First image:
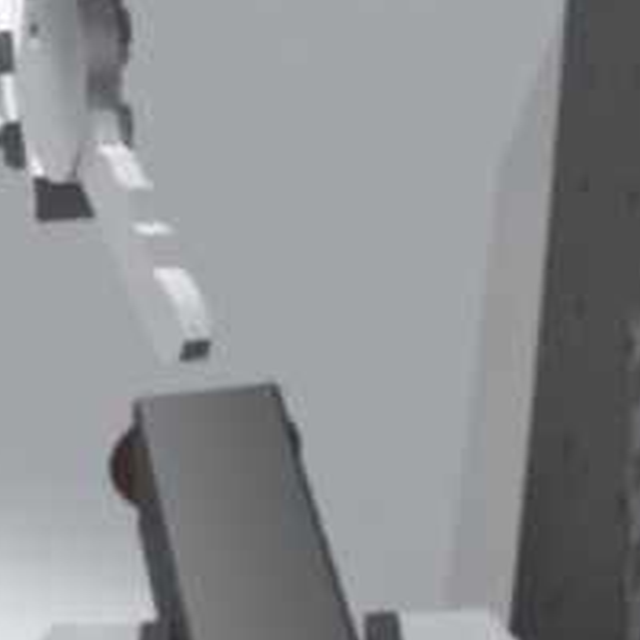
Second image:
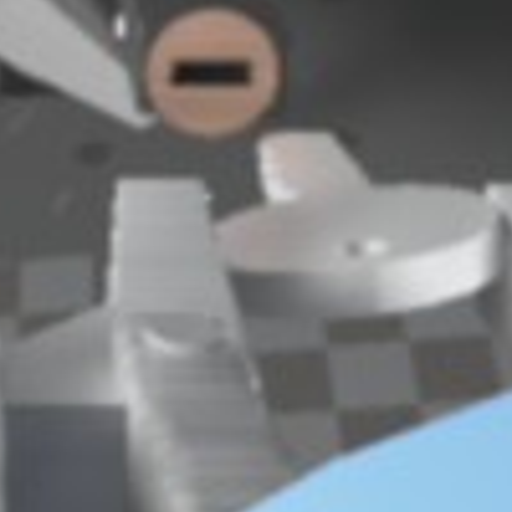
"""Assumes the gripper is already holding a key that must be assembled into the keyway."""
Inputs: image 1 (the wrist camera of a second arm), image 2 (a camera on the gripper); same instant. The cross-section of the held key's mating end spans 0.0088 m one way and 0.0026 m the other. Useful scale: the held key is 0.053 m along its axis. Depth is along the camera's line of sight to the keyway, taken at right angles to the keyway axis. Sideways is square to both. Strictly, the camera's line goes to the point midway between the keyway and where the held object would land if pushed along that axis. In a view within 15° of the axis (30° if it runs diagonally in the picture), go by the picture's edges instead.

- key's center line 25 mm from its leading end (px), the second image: (319,201)
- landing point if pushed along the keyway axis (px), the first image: (234,500)
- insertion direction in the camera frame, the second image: [0.01, -0.24, 0.97]
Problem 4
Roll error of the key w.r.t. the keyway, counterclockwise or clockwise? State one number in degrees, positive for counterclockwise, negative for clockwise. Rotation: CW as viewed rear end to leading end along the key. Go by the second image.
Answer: 11
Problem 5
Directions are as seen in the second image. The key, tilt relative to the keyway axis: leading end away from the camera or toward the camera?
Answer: away
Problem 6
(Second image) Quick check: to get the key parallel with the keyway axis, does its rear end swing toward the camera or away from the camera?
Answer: away
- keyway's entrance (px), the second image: (212,73)
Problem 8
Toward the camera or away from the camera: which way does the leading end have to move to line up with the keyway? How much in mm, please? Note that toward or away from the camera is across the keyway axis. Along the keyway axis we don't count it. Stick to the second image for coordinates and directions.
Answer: toward, 4.3 mm
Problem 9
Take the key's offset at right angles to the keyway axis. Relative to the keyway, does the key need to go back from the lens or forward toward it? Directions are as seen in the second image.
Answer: Forward toward the lens, 4.3 mm.
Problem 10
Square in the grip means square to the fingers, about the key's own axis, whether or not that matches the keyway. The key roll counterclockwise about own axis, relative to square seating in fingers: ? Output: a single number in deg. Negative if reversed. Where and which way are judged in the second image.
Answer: 11
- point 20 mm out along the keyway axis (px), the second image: (235,133)
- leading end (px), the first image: (195,350)
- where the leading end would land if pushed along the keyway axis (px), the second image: (259,92)
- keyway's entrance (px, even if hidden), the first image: (205,459)
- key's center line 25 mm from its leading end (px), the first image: (110,167)
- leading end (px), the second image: (283,146)
